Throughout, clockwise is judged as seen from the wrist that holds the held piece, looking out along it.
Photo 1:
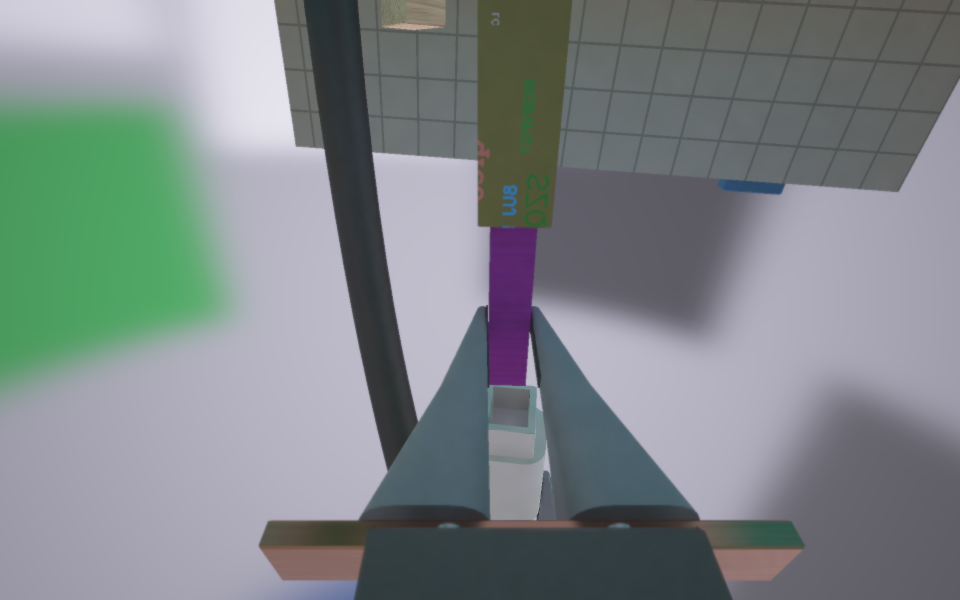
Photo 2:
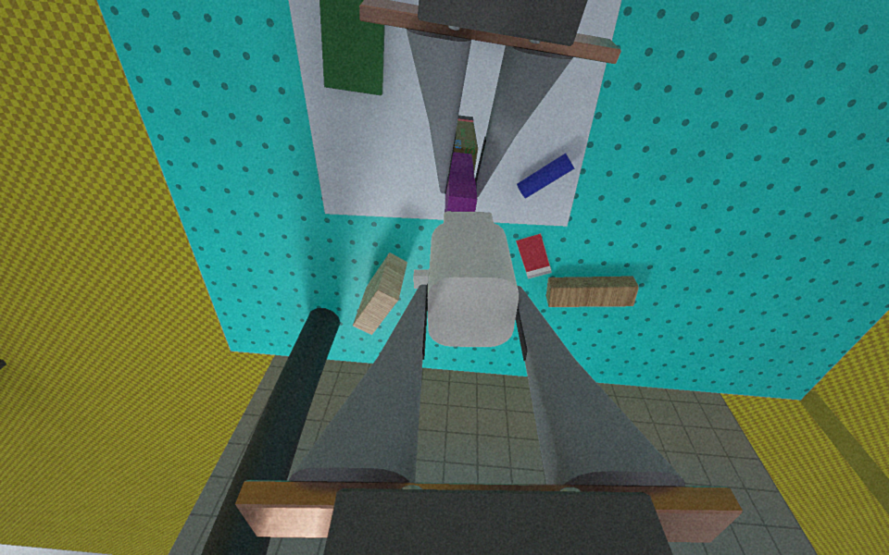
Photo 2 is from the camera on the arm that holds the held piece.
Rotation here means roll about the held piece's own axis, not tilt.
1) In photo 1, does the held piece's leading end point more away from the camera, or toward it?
toward
